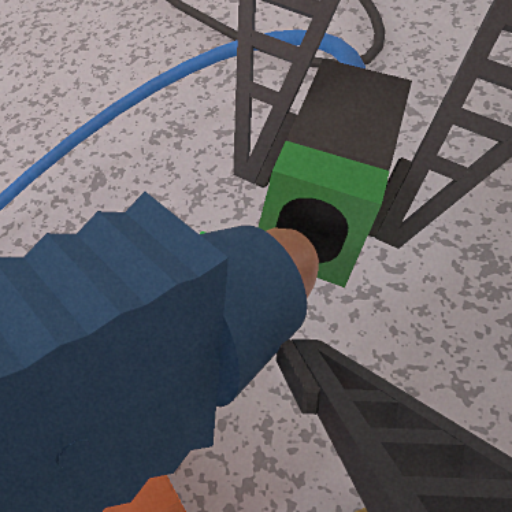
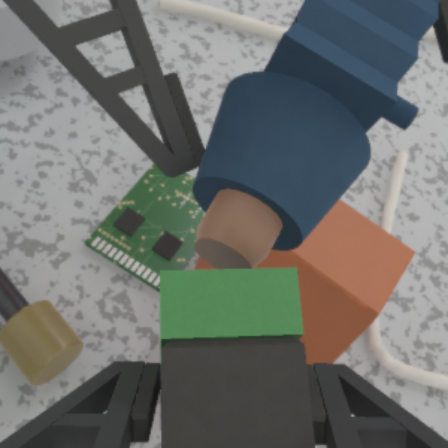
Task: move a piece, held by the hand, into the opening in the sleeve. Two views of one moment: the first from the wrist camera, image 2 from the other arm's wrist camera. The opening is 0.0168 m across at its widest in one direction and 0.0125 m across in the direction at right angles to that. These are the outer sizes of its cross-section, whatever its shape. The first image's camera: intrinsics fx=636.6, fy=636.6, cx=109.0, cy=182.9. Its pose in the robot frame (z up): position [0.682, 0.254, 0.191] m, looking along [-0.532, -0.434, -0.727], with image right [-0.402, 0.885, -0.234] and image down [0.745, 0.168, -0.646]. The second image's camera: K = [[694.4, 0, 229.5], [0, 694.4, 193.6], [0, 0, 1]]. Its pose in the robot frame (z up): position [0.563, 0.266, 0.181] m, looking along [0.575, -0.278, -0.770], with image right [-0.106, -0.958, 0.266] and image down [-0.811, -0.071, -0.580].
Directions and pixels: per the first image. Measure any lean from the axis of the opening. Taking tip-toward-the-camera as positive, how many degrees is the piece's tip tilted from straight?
-2 degrees
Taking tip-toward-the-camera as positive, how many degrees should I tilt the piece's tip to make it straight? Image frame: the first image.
2 degrees
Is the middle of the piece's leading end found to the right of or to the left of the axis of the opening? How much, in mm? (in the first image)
left, 0.5 mm
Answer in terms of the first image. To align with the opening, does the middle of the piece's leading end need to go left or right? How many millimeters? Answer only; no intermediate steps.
right, 0.5 mm
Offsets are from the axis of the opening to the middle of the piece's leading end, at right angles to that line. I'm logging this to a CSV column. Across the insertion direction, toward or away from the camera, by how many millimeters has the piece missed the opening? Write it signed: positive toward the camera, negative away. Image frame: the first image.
-1.7
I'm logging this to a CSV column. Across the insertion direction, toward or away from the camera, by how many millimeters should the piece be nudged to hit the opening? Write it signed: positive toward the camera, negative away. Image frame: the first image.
1.7
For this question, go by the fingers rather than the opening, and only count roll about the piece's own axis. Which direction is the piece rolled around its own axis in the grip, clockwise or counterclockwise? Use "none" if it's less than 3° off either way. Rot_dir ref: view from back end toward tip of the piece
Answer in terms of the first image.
counterclockwise
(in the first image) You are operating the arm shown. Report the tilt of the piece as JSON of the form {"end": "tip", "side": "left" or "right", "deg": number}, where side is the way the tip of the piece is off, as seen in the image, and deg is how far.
{"end": "tip", "side": "right", "deg": 31}
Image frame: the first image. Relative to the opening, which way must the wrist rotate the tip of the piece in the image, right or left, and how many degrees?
Left, 31 degrees
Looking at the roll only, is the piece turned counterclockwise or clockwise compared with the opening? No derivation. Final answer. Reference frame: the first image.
counterclockwise
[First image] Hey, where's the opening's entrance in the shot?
[310, 231]
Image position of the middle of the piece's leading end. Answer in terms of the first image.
[296, 260]
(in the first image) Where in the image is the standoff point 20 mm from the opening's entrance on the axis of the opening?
[282, 312]
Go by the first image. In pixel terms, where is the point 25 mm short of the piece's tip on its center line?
[189, 321]
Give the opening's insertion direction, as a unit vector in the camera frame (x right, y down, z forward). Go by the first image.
[0.44, -0.62, 0.65]
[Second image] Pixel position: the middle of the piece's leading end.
[222, 258]
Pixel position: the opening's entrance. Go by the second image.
[221, 294]
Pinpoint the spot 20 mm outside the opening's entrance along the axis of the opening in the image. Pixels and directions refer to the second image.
[215, 176]
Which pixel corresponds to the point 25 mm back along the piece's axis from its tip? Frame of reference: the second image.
[290, 137]
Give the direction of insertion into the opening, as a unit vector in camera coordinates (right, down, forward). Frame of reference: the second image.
[0.06, 0.90, -0.43]
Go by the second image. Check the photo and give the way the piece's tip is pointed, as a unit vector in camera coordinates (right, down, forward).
[-0.46, 0.79, -0.39]
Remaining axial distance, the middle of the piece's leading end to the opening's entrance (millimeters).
6.5 mm
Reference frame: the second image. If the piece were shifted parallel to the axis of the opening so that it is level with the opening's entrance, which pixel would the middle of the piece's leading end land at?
[224, 297]
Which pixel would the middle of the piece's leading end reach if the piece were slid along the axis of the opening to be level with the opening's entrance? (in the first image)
[305, 236]
